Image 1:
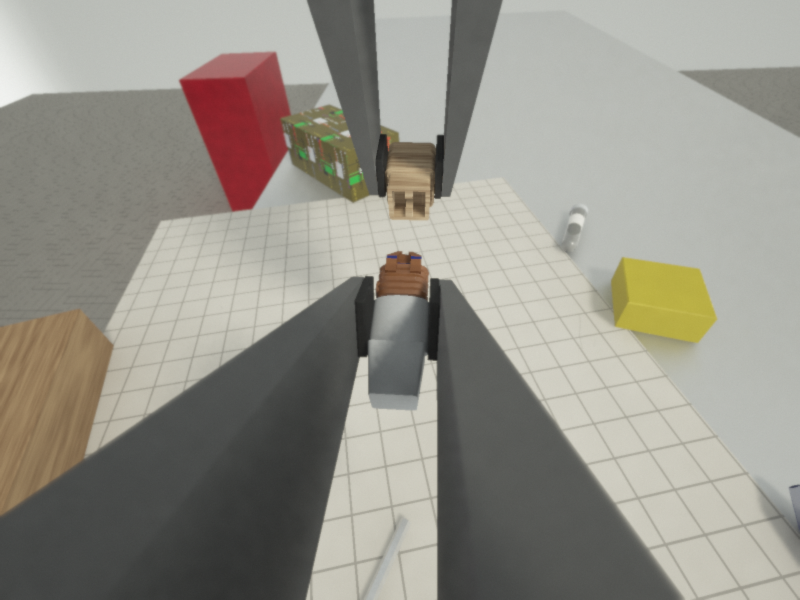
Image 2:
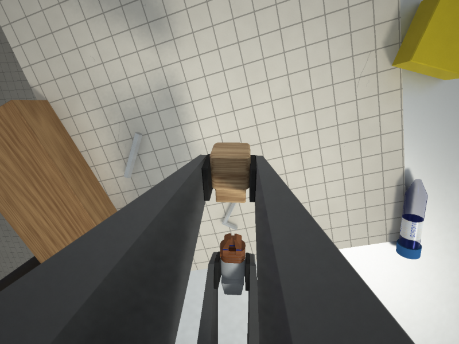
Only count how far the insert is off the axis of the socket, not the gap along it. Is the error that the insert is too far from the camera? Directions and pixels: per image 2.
No
